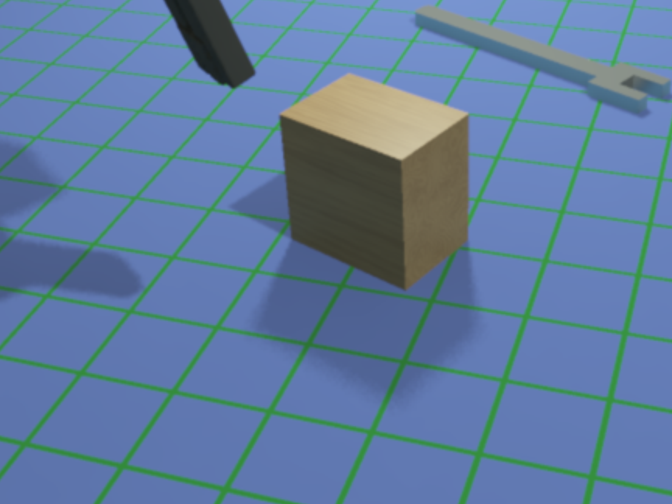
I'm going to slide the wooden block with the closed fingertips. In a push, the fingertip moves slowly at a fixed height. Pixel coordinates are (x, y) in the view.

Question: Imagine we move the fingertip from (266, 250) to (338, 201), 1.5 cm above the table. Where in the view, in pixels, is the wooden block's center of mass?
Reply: (376, 178)

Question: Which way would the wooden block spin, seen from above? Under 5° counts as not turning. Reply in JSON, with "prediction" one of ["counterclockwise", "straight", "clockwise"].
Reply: {"prediction": "clockwise"}
